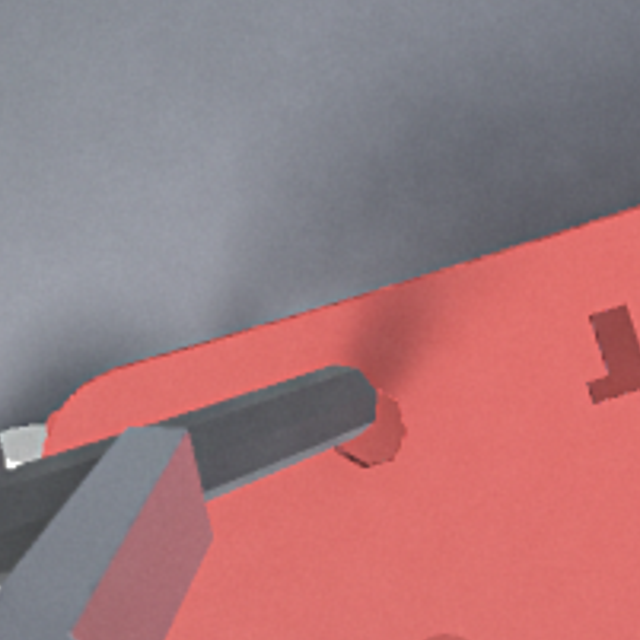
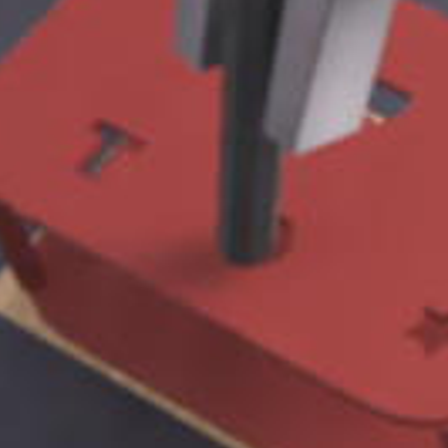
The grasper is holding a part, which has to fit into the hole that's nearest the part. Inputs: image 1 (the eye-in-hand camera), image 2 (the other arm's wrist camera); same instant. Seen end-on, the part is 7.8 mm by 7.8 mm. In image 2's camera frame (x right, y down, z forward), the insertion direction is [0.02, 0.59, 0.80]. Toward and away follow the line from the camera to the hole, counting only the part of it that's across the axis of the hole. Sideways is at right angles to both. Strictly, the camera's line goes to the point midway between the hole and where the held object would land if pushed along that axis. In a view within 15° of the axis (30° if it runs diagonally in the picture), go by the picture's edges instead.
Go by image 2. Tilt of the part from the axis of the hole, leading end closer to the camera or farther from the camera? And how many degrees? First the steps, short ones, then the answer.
If it were straight, the part would be seen about 34° from end-on
It's seen about 28° from end-on
Its back end leans 34 - 28 = 6° closer to the camera, so its leading end points farther from the camera
Answer: farther, 6°
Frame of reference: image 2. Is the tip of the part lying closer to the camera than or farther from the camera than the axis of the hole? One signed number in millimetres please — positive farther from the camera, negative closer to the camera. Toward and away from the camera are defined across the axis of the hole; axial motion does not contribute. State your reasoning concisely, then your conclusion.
Image 2: leading end at (245, 242), hole at (263, 238)
Image 1: leading end at (344, 400), hole at (366, 426)
Let g be the gap along the axis, d the offset away from image 2's camera, and s the offset to the right in image 2
s ≈ -2.6 mm
In image 2 it looks 0.2 mm out along the axis: 0.55 g + 0.83 d + 0.01 s = 0.2
In image 1 it looks 1.4 mm out along the axis: 0.32 g - 0.73 d + 0.6 s = 1.4
Solving: g = 3.9 mm, d = -2.3 mm
Answer: -2.3
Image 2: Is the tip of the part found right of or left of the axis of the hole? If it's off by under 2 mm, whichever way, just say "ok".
left
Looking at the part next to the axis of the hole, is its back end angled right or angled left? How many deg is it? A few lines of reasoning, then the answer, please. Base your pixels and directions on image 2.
Leading end at (245, 242)
50 mm back along its center line: (257, 46)
If it were straight, that would be at (176, 26)
The difference has a component of 71.6 px right
At about 8.35 px/mm, that's 71.6 / 8.35 = 8.6 mm
Its back end leans asin(8.6 / 50) = 10° that way, so its leading end points left
Answer: right, 10°
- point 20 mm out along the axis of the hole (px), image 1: (305, 444)
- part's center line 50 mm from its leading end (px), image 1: (60, 506)
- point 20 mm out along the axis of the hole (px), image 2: (239, 161)
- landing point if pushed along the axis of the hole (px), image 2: (250, 257)
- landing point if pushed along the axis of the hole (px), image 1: (355, 398)
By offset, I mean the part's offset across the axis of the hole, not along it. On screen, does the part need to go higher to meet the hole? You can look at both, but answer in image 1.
No
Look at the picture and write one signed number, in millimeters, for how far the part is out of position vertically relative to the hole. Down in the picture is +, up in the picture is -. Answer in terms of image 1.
-3.5 mm
